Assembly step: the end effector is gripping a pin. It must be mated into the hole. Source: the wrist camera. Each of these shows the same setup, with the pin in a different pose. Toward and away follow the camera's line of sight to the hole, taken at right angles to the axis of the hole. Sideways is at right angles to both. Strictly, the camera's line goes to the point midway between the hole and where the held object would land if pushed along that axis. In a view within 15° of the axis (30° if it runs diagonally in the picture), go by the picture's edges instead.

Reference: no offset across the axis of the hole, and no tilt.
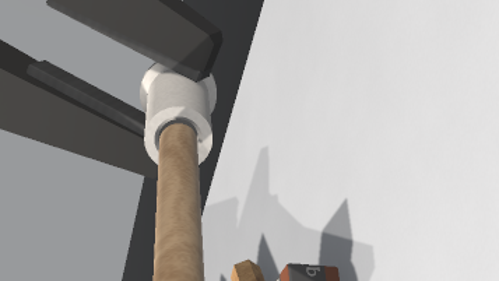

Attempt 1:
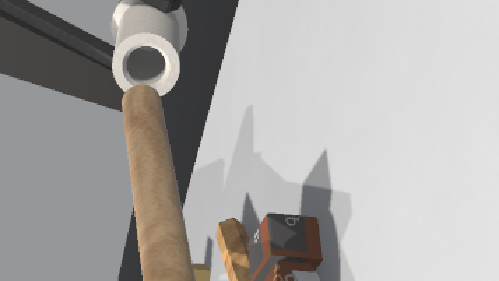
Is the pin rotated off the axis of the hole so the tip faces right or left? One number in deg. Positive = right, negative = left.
-7
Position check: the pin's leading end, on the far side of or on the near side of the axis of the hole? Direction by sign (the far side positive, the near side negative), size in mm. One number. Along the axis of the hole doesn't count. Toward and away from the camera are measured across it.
2.6

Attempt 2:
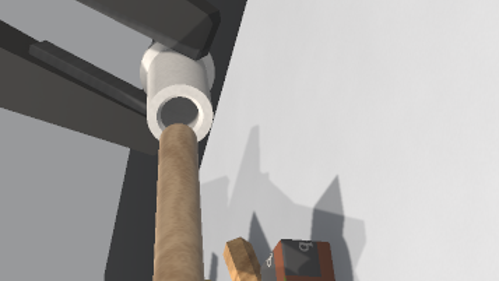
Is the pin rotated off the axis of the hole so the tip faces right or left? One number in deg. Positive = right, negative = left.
1
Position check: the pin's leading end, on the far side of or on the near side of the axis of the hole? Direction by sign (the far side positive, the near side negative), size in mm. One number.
1.3

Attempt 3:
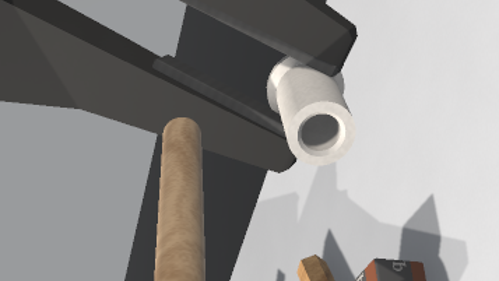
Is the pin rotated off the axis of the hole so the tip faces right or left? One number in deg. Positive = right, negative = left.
1
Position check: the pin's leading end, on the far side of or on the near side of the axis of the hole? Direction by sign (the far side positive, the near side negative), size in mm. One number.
-5.5

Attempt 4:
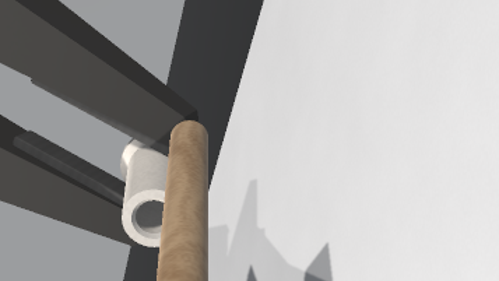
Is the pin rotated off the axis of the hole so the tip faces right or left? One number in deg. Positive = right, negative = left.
2
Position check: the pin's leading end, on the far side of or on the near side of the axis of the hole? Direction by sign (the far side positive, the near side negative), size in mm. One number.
-15.1

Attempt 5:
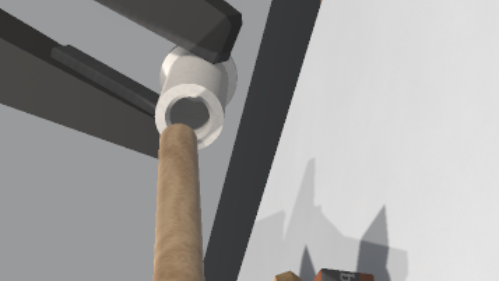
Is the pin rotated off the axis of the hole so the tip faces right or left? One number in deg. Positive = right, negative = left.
-6
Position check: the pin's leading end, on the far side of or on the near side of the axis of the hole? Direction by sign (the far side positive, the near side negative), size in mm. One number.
3.8

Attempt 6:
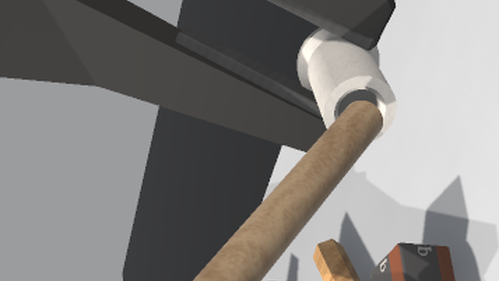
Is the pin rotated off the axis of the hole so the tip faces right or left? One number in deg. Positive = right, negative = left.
30
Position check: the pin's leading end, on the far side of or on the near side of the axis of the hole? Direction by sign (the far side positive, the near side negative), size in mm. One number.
0.0
